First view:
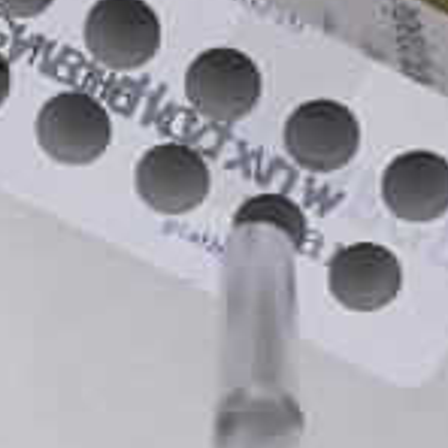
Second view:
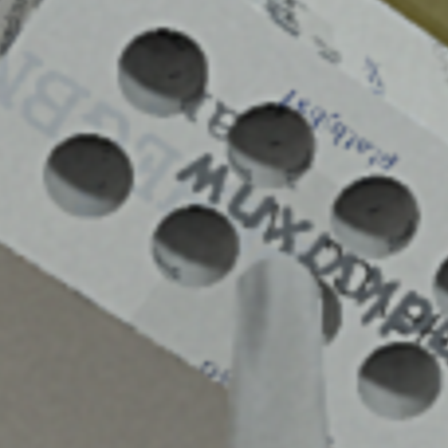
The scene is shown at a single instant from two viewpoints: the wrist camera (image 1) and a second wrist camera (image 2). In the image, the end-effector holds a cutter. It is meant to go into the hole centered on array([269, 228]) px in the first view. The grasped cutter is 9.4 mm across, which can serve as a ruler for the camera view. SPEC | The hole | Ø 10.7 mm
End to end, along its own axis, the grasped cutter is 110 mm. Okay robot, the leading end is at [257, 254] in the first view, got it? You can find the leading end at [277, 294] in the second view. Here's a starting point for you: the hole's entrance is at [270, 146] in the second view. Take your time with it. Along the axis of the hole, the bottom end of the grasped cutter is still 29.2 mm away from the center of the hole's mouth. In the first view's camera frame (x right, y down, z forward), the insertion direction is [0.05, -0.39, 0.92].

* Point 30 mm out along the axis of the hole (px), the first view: [262, 308]
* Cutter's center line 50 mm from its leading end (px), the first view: [257, 434]
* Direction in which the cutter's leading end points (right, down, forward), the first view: [0.01, -0.40, 0.92]
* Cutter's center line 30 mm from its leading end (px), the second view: [277, 411]
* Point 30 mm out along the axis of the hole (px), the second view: [280, 235]
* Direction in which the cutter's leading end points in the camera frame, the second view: [0.01, -0.40, 0.92]
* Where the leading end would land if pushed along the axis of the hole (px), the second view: [268, 203]
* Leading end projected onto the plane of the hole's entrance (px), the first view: [264, 181]
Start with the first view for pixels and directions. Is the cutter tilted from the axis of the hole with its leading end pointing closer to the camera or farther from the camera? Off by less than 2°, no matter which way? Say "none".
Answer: none
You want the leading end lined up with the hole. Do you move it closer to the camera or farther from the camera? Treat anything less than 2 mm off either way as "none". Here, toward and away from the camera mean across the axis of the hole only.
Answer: Farther
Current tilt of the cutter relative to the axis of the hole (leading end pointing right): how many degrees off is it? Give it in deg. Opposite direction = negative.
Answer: -2
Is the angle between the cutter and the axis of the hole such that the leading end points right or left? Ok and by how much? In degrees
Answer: Left, 2°
